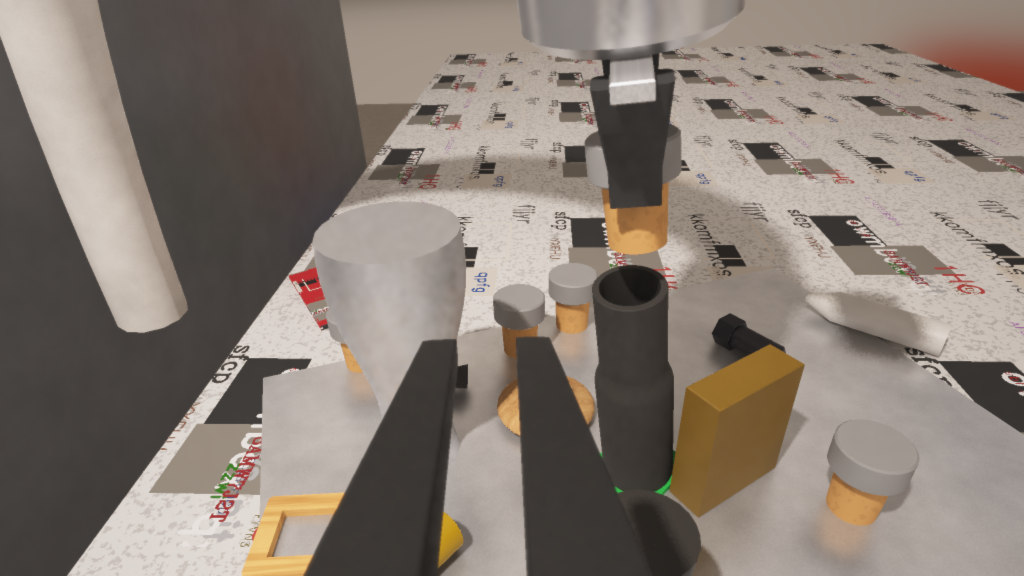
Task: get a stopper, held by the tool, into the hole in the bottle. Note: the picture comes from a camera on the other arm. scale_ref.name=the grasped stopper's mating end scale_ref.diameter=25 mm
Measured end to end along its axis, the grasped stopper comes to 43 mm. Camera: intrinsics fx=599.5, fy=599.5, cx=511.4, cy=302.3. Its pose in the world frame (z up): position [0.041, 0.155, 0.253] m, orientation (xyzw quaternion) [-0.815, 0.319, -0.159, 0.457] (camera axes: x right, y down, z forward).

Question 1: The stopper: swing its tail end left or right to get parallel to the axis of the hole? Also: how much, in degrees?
right, 1°

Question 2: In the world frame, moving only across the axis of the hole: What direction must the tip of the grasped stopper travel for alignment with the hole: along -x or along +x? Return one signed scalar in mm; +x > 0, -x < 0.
-6

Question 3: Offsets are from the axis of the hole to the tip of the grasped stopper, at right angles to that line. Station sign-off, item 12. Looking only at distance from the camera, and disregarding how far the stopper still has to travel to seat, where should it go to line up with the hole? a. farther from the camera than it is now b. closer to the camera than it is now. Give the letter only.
b

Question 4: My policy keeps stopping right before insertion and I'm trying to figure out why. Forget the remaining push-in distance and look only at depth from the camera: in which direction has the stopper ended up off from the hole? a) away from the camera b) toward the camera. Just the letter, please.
a

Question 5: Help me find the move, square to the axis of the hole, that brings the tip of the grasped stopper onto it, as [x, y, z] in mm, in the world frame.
[-6.1, -0.1, -1.0]

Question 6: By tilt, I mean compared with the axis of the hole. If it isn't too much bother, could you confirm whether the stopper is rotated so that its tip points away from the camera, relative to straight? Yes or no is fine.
No

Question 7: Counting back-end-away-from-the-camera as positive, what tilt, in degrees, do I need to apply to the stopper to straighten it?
-10 degrees

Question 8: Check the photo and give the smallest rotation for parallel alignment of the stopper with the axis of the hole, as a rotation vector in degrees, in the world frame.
[7, -7, 1]
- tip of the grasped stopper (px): (637, 241)
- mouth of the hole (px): (629, 286)
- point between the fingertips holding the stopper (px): (634, 177)
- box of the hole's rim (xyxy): [598, 268, 661, 306]
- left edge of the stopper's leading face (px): (608, 244)
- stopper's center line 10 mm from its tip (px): (636, 218)
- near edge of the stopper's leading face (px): (638, 254)
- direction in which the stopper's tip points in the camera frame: [0.15, 0.87, 0.47]
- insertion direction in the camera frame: [0.16, 0.77, 0.62]
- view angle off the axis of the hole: 52°
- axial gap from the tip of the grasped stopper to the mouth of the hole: 19 mm
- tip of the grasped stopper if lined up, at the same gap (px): (627, 249)
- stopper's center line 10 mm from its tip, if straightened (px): (636, 220)
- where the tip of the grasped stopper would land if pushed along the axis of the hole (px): (638, 279)
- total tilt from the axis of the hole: 10°
